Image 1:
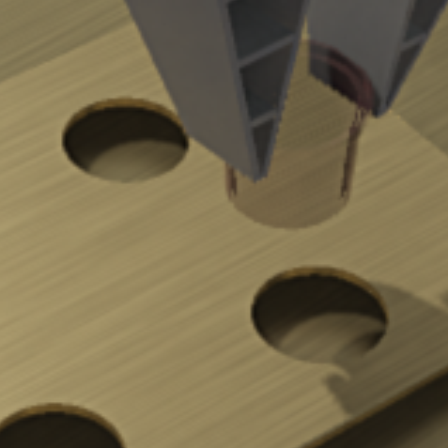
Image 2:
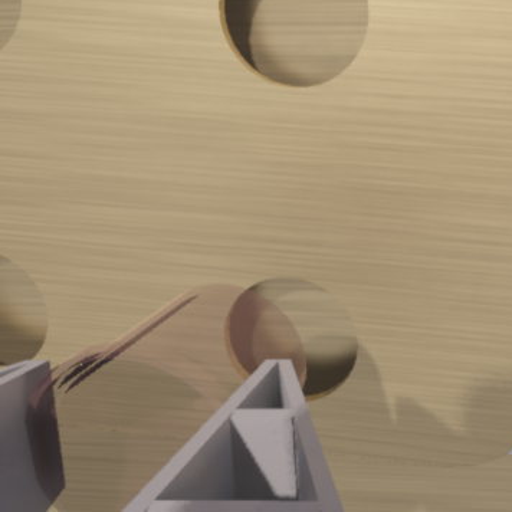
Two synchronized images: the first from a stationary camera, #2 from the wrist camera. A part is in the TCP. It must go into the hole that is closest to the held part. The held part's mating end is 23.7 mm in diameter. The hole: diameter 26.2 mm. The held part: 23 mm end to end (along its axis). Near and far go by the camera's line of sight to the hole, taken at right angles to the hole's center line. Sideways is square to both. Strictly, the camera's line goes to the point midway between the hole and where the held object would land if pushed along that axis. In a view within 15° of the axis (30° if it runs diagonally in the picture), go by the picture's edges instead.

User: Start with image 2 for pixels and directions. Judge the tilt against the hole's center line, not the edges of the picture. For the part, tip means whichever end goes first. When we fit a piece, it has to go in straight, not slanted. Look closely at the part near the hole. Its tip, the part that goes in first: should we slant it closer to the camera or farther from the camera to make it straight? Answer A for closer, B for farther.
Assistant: B
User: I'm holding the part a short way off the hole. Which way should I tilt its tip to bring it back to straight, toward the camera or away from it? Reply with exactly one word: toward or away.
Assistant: away
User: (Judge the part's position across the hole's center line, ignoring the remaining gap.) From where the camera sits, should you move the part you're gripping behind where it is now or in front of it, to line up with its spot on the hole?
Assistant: Behind
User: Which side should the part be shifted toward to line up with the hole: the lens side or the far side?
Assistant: the far side
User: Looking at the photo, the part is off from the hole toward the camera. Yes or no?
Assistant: Yes
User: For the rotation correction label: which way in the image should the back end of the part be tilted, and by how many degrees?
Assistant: Right, 2°
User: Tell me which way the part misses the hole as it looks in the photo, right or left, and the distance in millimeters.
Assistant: Left, 6.5 millimeters
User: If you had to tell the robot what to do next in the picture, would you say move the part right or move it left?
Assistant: I'd say move it right.
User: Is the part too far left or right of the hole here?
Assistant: left
